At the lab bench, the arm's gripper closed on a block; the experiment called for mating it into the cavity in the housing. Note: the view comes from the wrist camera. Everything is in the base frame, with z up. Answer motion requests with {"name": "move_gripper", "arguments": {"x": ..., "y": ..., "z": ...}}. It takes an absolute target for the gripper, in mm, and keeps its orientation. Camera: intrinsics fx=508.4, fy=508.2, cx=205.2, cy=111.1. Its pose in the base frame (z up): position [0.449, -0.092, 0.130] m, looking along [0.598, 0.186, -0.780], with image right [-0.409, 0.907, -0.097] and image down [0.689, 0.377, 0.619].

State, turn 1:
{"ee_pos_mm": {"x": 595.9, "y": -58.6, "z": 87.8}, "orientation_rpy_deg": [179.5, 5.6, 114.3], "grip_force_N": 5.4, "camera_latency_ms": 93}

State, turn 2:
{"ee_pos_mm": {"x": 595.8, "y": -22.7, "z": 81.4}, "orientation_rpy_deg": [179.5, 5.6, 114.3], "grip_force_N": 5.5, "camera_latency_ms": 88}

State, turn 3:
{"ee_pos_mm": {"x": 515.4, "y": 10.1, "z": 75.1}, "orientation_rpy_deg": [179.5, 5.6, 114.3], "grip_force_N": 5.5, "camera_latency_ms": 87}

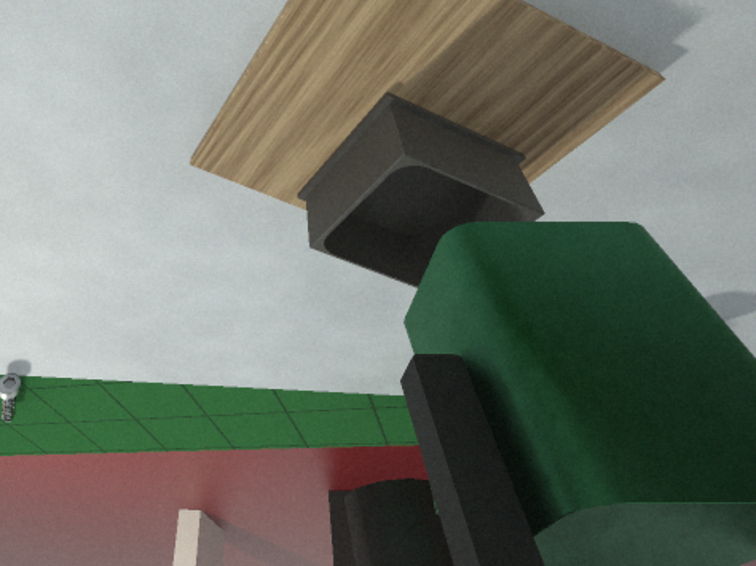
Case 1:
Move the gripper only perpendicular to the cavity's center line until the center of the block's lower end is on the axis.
{"name": "move_gripper", "arguments": {"x": 536.7, "y": 9.3, "z": 75.1}}
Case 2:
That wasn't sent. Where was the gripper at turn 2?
{"x": 595.8, "y": -22.7, "z": 81.4}
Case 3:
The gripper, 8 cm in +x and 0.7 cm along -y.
{"name": "move_gripper", "arguments": {"x": 595.4, "y": 3.1, "z": 75.1}}
